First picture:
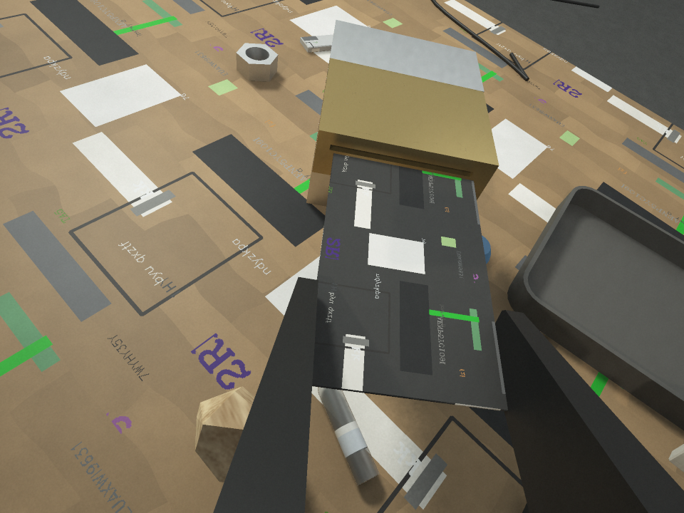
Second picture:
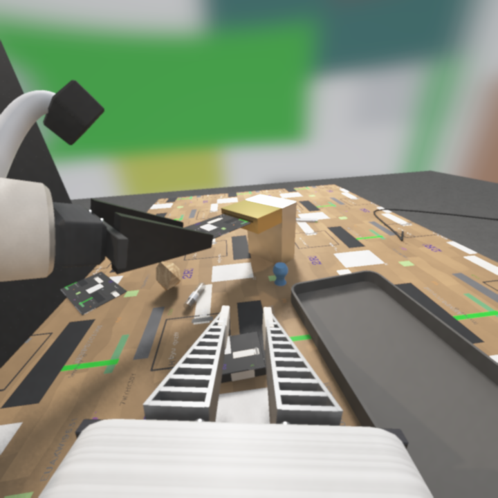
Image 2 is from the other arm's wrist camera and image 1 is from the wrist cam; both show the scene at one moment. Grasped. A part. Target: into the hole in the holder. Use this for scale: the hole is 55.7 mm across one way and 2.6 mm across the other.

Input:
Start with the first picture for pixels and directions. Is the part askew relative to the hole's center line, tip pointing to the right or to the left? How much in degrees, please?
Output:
0°
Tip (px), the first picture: (404, 167)
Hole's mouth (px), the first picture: (402, 161)
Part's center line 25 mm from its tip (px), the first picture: (405, 218)
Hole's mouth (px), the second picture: (237, 217)
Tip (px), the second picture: (236, 218)
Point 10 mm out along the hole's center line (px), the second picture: (231, 219)
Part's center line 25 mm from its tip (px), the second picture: (220, 224)
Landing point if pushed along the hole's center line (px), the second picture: (237, 217)
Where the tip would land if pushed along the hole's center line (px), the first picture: (404, 161)
